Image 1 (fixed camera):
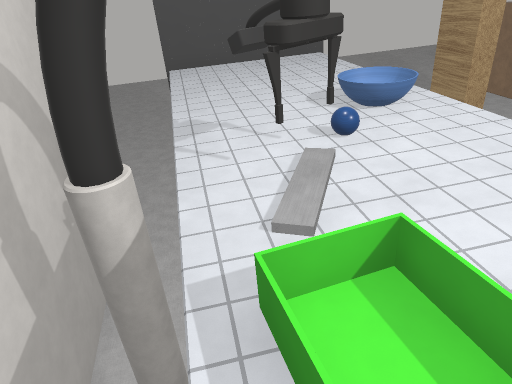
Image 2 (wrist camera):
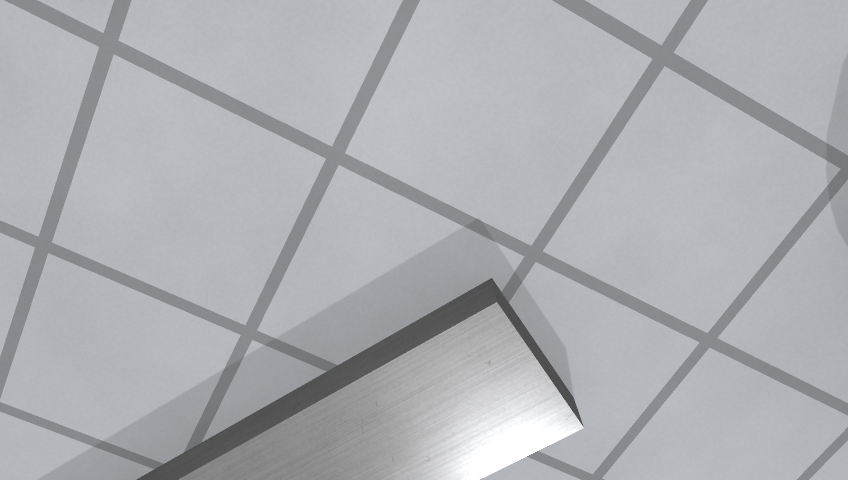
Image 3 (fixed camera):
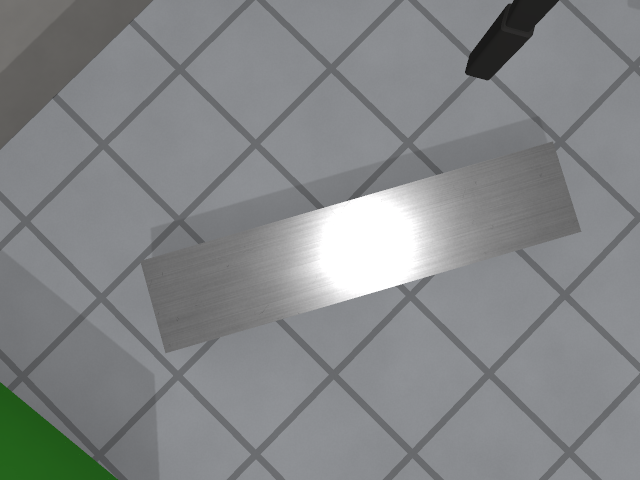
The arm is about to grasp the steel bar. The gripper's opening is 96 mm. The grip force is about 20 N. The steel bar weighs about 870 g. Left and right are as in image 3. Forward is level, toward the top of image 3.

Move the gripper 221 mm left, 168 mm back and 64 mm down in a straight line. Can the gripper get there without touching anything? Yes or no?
No
